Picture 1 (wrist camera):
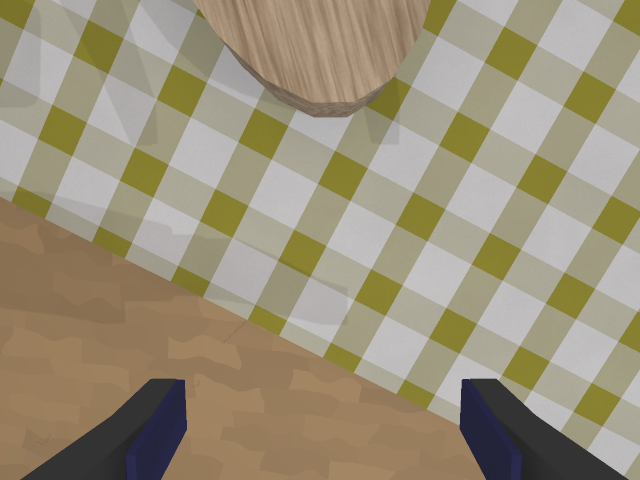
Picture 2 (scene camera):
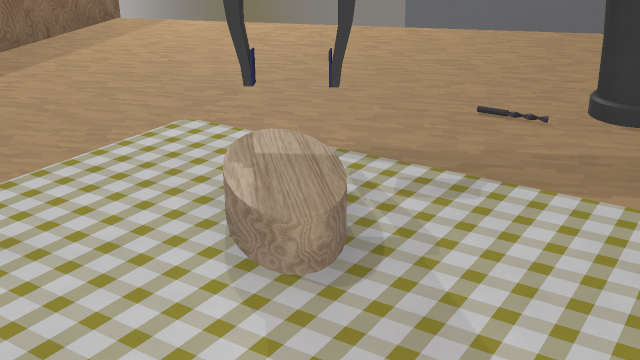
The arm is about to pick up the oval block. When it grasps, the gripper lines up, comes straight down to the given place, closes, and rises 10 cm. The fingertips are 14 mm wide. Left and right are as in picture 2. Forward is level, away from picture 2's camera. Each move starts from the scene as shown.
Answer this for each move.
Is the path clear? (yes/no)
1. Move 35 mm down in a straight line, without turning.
yes
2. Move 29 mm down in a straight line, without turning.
yes
